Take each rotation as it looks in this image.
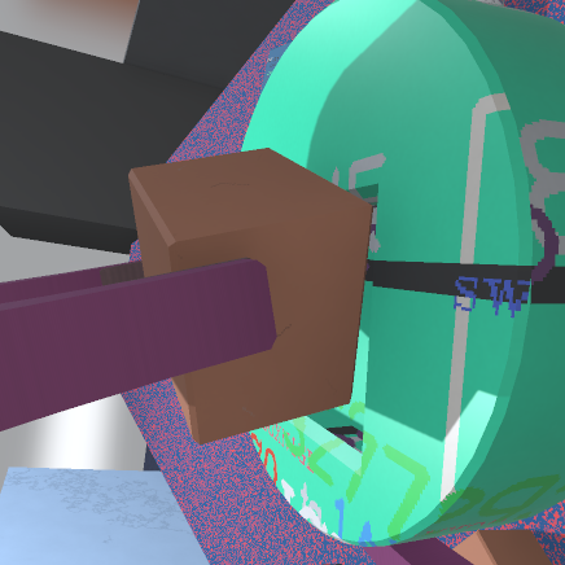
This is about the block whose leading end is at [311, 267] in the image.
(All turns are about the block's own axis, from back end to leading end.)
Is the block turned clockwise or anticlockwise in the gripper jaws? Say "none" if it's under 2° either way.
Clockwise
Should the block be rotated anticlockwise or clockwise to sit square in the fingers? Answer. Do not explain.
Anticlockwise
